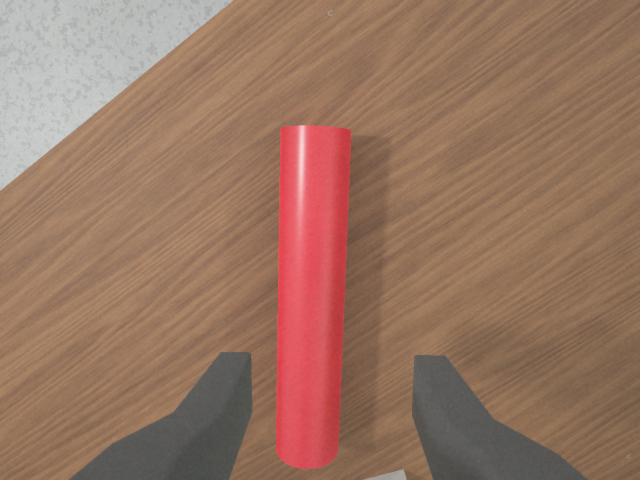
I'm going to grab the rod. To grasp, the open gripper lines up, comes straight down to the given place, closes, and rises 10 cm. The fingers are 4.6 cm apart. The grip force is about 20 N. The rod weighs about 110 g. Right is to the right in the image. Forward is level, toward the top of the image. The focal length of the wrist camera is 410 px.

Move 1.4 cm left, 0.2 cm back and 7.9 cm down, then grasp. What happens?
It's held firmly, and lifts cleanly.
